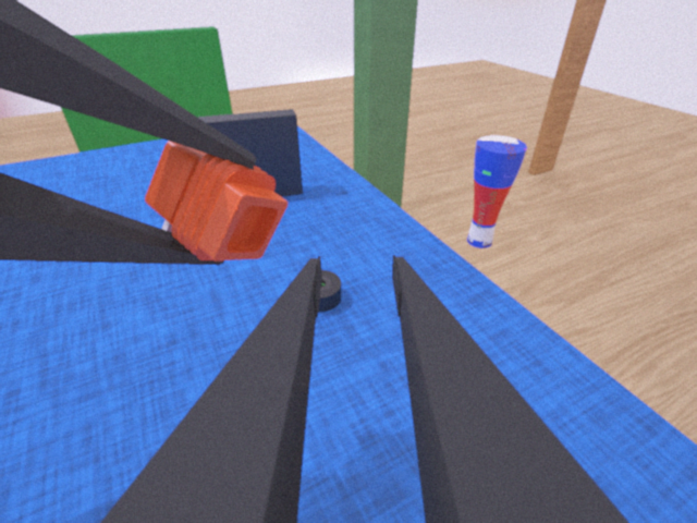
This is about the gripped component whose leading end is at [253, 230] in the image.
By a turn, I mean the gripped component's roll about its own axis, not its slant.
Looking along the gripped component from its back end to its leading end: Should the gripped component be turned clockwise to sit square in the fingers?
Yes
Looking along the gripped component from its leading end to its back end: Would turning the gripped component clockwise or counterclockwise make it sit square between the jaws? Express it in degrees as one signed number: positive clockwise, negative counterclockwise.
-9
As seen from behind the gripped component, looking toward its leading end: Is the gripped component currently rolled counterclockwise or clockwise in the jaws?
Counterclockwise
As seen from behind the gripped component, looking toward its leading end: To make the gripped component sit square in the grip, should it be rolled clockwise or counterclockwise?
Clockwise
